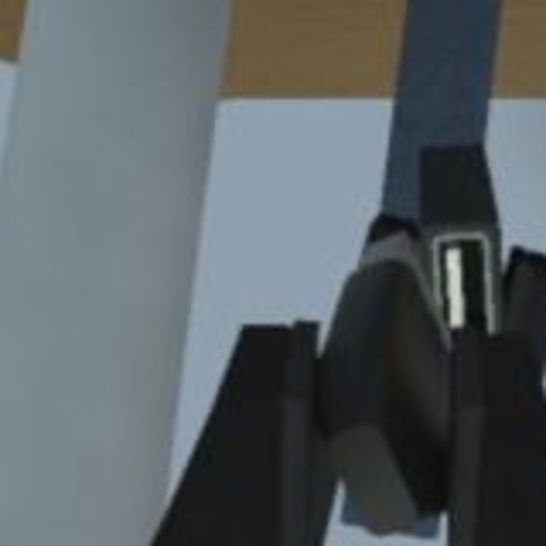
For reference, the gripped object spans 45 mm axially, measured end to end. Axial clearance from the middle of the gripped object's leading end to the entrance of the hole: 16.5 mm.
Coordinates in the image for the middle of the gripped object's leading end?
(408, 291)
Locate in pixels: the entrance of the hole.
(463, 292)
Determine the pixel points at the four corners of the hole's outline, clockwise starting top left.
(437, 240), (482, 237), (488, 344), (444, 346)
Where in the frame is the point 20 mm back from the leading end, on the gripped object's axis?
(394, 361)
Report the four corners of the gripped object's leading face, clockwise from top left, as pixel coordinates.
(364, 246), (405, 230), (452, 335), (411, 351)
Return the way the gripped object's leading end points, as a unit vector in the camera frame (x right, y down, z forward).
[0.06, -0.24, 0.97]
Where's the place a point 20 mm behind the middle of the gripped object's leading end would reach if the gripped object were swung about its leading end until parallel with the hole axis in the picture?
(407, 361)
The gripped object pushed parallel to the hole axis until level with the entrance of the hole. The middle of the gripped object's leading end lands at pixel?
(408, 245)
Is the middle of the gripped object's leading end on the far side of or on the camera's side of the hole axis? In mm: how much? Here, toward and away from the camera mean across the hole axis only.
6 mm to the camera's side
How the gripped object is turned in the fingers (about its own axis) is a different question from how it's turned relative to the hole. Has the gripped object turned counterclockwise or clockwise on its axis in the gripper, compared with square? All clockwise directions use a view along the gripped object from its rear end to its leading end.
Counterclockwise
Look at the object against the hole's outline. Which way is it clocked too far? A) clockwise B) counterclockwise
B
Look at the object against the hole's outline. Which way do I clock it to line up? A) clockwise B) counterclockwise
A
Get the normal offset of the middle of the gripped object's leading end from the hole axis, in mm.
8
